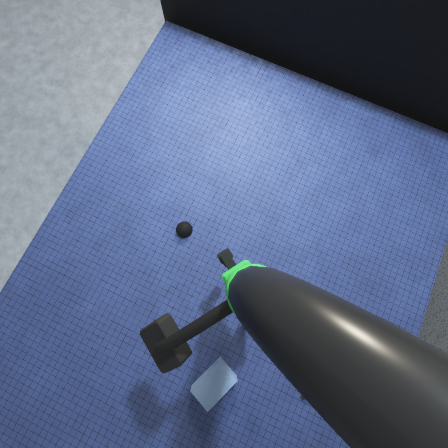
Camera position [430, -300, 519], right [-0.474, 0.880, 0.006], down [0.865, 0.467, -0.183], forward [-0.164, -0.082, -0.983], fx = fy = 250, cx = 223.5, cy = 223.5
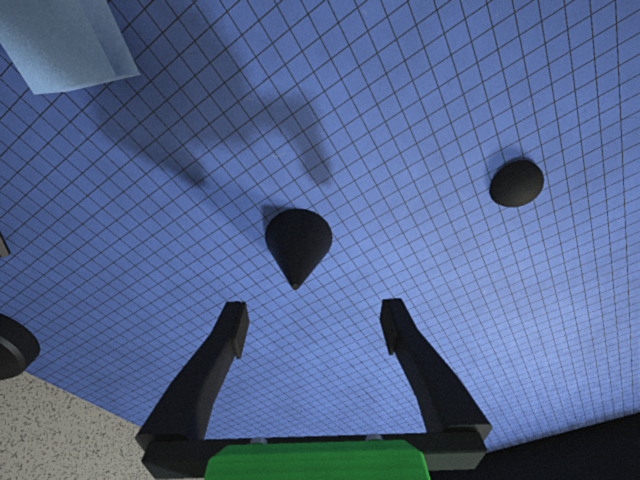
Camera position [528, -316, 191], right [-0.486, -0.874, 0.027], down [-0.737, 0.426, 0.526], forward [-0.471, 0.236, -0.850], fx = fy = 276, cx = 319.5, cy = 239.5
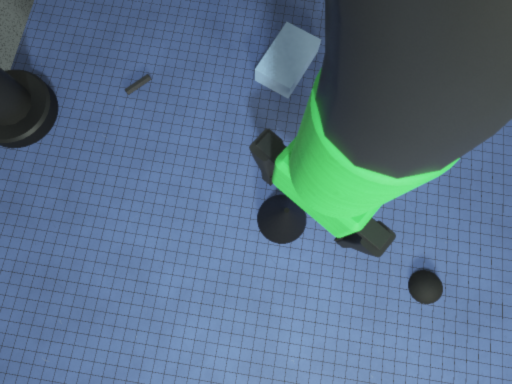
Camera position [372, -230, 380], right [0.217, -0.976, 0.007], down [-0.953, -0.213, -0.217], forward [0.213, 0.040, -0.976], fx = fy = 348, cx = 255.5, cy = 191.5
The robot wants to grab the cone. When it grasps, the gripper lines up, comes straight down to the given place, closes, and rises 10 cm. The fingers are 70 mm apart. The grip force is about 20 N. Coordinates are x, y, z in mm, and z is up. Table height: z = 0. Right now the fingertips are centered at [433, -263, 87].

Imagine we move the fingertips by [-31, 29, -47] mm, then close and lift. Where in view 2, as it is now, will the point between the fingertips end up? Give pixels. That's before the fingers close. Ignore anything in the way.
[301, 303]

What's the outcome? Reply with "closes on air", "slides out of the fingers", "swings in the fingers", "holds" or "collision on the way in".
closes on air

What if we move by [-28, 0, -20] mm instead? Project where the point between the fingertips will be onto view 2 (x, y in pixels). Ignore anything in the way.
[336, 314]

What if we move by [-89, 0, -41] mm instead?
[368, 340]
